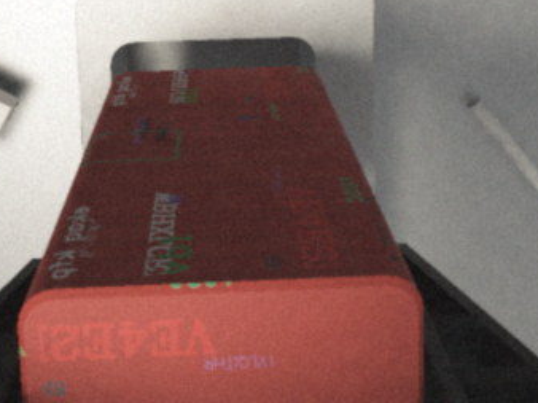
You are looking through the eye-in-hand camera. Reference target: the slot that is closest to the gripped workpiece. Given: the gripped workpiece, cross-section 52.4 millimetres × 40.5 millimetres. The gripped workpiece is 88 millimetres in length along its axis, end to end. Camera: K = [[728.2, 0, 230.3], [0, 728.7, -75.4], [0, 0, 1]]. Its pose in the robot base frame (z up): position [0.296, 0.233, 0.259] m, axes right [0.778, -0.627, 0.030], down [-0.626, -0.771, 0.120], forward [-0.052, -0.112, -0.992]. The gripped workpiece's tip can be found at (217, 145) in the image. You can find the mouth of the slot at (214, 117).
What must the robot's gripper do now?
It's lined up and straight, so slide it straight in.

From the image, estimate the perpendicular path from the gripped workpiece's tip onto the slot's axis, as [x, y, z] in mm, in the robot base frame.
[0.2, 1.1, 0.0]

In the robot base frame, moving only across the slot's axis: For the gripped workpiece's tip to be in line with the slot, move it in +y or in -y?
+y

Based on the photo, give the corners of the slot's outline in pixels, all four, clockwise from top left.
(108, 42), (315, 35), (317, 189), (116, 197)

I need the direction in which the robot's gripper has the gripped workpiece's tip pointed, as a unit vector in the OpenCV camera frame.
[-0.03, -0.12, 0.99]

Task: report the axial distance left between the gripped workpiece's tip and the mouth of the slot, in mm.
16.2 mm
